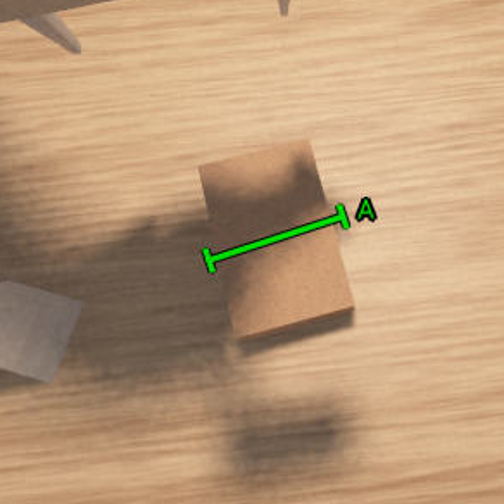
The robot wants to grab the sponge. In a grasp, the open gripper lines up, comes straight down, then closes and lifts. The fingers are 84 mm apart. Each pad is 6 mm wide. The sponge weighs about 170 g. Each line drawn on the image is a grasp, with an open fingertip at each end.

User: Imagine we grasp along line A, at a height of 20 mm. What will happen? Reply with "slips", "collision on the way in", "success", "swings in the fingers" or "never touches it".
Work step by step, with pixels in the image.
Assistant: Open fingertips: (208, 260) and (342, 216)
Way in: clear.
The fingers overlap it by 10 mm from their tips.
Width at the pads: 68 mm
Once gripped, the pads press on it head-on.
Weight: about 170 g
Center of mass: (277, 239), 2 mm horizontally from the middle of where it's gripped
The pads can hold that.
Answer: success
